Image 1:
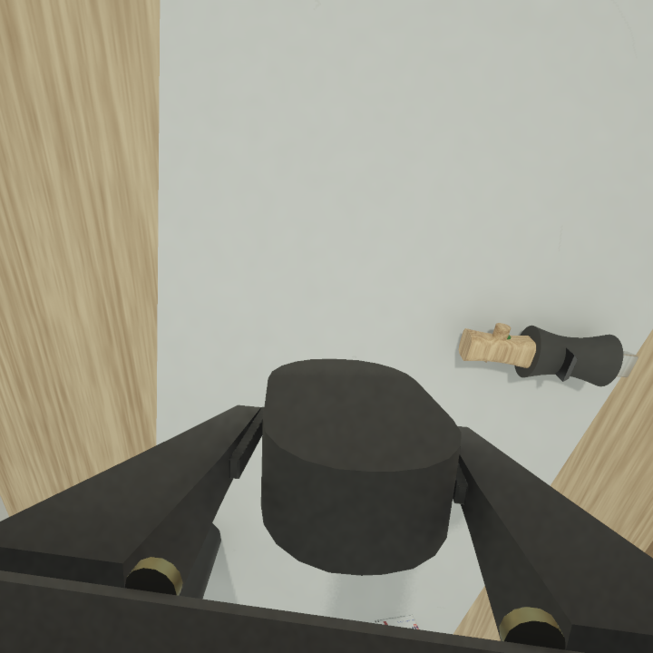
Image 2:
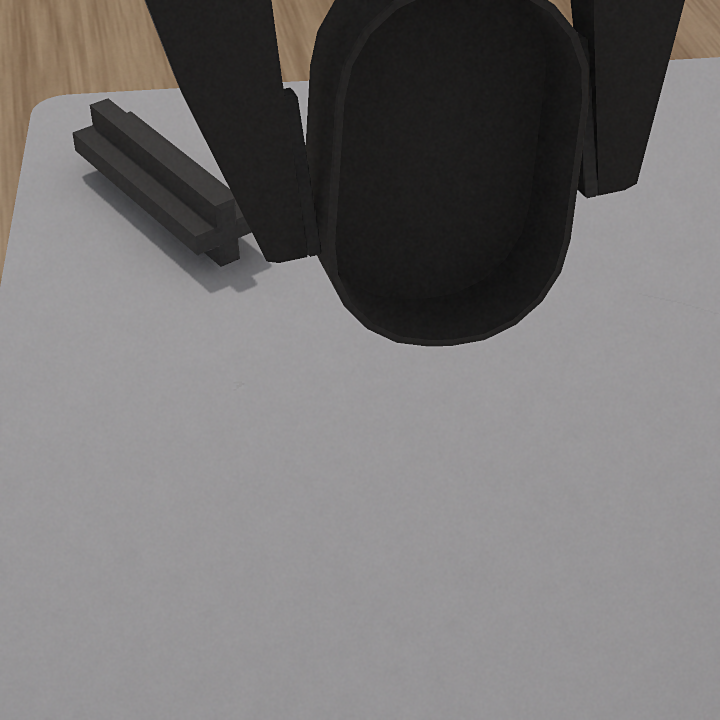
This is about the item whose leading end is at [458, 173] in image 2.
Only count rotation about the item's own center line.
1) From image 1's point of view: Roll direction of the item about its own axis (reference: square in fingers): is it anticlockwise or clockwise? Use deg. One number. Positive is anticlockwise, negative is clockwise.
12

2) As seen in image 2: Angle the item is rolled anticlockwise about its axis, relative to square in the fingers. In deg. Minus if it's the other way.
-12

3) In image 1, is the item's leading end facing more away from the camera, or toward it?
away
